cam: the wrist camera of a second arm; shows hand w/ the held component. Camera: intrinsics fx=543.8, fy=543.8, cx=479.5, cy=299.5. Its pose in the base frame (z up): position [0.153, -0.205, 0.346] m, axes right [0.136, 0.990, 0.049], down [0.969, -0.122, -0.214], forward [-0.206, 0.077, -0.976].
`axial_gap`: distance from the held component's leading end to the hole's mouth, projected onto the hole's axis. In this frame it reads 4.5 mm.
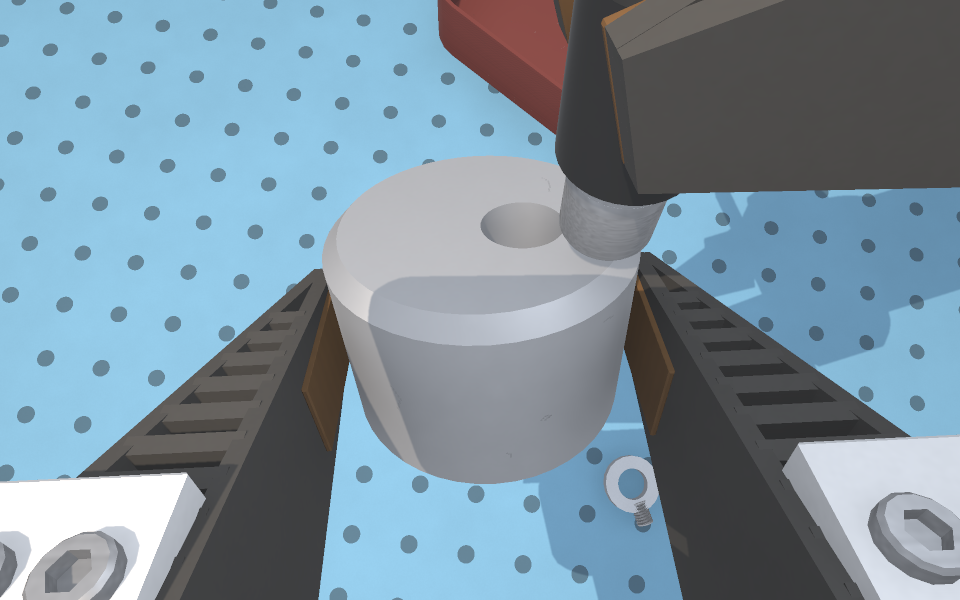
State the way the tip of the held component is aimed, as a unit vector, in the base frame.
[0.30, 0.03, -0.95]

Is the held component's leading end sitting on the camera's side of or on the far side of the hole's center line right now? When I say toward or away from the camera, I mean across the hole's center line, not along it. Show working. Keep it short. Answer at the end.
Tip at (605, 224), hole at (522, 223)
Gap along the axis ≈ 4.5 mm
Pushed straight in, it lands at (601, 254)
Its miss has a component of 27.1 px towards the camera
Scale that way ≈ 4.31 px/mm
Offset = 27.1 / 4.31 = 6.3 mm
So: Camera's side

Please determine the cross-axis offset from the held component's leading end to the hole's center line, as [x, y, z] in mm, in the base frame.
[-7.1, -8.3, -5.4]

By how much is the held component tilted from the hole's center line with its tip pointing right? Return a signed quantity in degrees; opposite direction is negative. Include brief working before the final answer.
Tip at (605, 224)
10 mm back along its center line: (622, 165)
If it were straight, that would be at (614, 145)
The difference has a component of 6.6 px right
At about 9.65 px/mm, that's 6.6 / 9.65 = 0.7 mm
Its tail end leans asin(0.7 / 10) = 4° that way, so its tip points left
So: -4

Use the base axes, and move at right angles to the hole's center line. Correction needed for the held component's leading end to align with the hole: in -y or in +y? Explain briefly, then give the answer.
Move right ≈ -10.4 mm, along [0.22, 0.96, 0.17]
Move away from the camera ≈ 6.3 mm, along [-0.76, 0.28, -0.58]
y: -10.4 × 0.96 + 6.3 × 0.28 = -8.2 mm
So: -y

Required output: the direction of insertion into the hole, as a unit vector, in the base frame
[0.61, 0.00, -0.79]

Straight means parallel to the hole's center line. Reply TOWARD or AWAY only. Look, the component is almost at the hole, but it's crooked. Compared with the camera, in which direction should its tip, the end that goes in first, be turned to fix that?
TOWARD

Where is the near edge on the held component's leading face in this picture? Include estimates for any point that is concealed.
(603, 260)

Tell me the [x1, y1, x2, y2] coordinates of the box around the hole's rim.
[480, 202, 564, 248]

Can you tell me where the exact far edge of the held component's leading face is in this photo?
(606, 190)

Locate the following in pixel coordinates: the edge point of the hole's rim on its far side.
(525, 202)

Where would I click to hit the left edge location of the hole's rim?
(480, 222)

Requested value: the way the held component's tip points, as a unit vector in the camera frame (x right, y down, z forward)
[0.02, 0.49, 0.87]

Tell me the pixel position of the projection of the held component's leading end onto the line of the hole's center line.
(522, 194)
